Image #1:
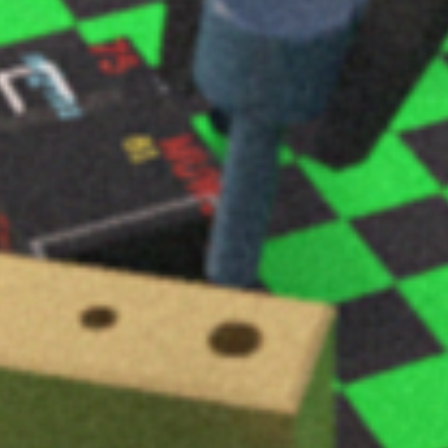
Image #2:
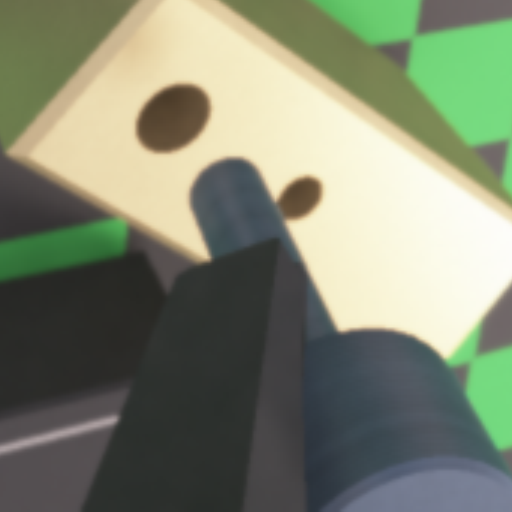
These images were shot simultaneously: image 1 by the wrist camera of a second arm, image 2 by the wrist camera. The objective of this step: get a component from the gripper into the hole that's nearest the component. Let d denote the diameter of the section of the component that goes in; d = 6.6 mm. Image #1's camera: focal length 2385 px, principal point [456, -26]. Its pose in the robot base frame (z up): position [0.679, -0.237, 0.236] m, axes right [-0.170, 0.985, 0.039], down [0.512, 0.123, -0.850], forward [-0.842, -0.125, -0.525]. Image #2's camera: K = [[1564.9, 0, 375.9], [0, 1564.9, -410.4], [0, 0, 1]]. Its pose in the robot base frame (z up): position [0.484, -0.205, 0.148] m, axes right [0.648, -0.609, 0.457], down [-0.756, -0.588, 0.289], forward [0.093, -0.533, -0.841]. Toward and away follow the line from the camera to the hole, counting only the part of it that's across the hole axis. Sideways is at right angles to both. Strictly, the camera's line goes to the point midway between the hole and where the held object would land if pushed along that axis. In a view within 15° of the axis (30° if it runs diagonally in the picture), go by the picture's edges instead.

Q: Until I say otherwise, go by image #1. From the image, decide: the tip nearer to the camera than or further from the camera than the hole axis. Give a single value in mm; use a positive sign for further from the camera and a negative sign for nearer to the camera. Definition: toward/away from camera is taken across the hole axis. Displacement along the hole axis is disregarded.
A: -0.5

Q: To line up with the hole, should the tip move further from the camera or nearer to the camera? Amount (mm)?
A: Further, 0.5 mm

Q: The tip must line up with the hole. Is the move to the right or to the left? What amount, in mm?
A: Right, 0.3 mm

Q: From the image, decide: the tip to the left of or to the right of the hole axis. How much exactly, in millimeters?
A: Left, 0.3 mm

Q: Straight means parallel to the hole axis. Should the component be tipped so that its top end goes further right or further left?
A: left
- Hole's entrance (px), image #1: [235, 339]
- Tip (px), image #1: [232, 272]
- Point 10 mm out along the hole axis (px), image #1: [234, 278]
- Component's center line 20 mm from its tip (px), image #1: [255, 145]
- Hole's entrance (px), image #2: [173, 118]
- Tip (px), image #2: [226, 191]
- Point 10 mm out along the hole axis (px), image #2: [214, 185]
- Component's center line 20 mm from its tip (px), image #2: [296, 348]
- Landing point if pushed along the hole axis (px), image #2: [178, 114]
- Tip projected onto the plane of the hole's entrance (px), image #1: [233, 341]

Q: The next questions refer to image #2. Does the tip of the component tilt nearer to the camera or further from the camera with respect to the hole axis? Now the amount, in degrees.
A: Further, 7 degrees

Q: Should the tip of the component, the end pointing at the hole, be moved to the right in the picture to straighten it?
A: No

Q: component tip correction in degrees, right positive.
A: -5
